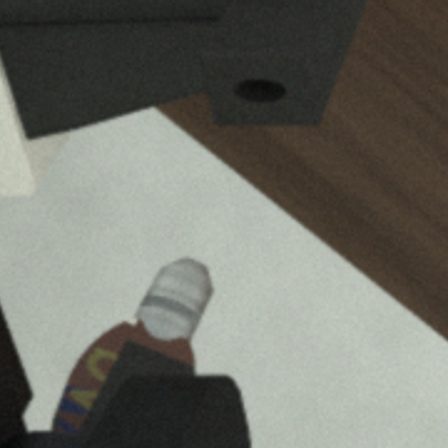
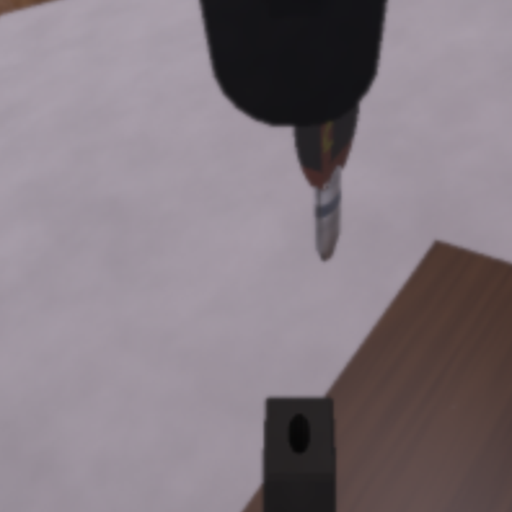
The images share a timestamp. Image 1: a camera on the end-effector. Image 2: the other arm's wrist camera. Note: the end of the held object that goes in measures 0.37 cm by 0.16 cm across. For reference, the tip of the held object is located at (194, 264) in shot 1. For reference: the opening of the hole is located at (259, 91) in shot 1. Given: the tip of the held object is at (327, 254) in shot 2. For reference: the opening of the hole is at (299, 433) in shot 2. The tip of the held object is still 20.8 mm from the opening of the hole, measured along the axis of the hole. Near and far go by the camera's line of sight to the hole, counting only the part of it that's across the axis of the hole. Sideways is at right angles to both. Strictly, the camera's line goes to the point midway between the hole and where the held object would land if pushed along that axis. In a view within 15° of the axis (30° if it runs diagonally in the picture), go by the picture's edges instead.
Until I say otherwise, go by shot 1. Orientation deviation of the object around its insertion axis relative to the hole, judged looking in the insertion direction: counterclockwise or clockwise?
clockwise
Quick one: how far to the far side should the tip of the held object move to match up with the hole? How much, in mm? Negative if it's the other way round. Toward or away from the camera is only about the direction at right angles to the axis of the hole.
-2.1
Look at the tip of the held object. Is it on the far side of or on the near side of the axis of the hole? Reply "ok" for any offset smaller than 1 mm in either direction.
Far side
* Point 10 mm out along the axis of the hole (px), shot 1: (229, 153)
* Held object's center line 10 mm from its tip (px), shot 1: (148, 356)
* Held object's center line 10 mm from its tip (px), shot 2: (328, 153)
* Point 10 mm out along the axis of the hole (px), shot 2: (299, 352)
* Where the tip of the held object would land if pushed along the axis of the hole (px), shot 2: (324, 434)
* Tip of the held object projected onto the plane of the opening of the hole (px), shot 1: (263, 117)
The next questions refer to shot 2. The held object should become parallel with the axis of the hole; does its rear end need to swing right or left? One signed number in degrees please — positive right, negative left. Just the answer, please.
1
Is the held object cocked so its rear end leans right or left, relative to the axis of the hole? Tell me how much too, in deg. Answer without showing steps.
1° left
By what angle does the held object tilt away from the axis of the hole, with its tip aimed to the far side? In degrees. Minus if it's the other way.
1
